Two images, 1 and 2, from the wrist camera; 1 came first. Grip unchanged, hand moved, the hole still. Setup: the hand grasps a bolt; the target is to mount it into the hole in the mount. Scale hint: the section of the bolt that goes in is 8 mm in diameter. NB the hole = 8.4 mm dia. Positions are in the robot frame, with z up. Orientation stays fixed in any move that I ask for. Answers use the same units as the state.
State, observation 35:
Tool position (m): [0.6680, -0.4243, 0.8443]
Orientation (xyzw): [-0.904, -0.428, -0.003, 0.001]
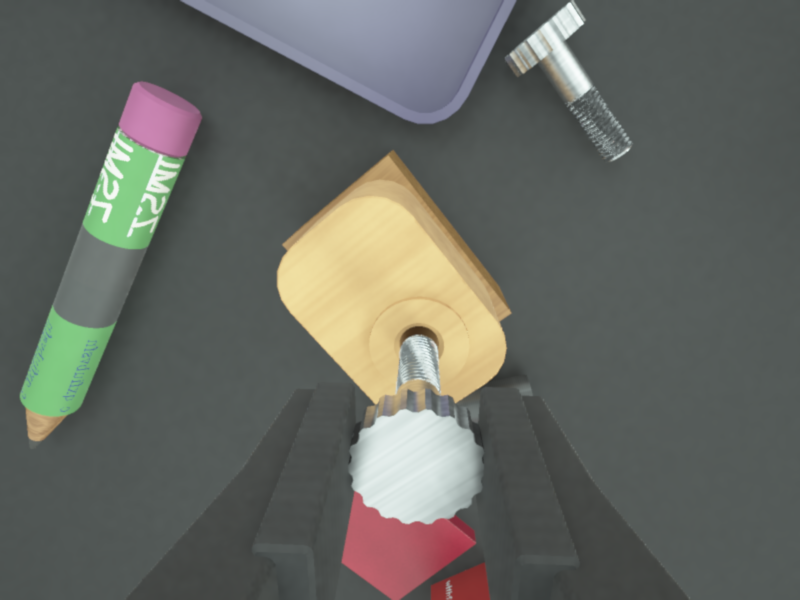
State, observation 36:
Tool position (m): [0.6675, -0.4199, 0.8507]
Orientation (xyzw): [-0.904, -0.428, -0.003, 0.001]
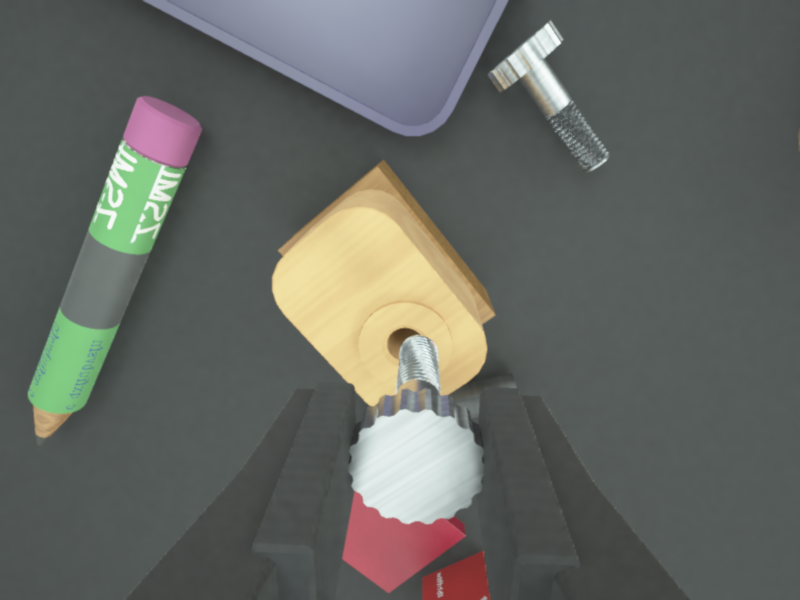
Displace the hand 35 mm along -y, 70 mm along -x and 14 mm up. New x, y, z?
[0.5975, -0.4549, 0.8647]

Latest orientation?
[-0.904, -0.428, -0.003, 0.001]

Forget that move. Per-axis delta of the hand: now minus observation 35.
[-0.0005, 0.0044, 0.0064]
